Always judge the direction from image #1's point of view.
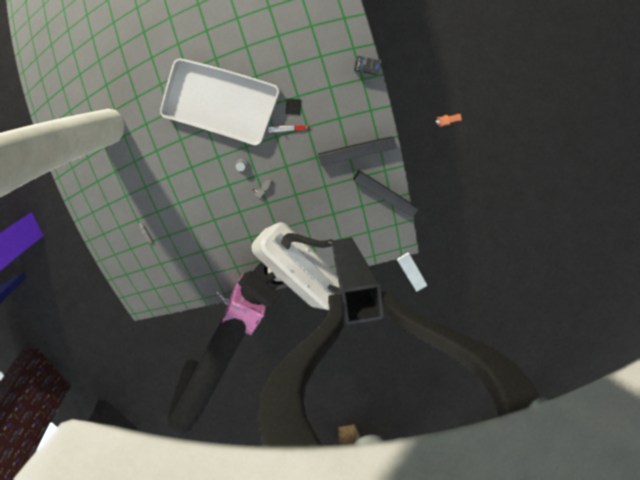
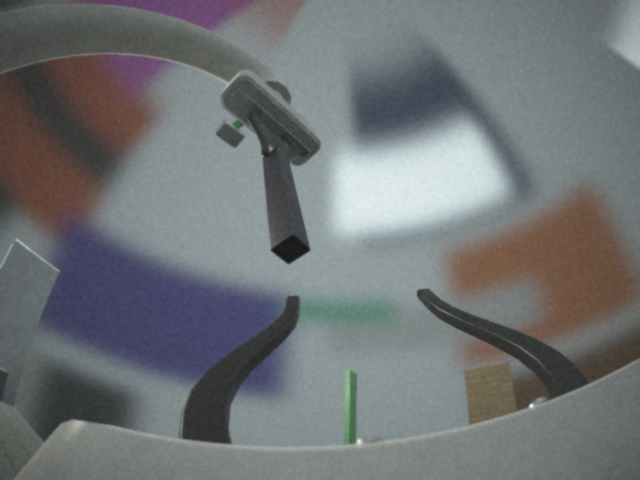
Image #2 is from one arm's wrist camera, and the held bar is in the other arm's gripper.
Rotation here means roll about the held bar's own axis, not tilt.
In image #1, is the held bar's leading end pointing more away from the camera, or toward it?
away
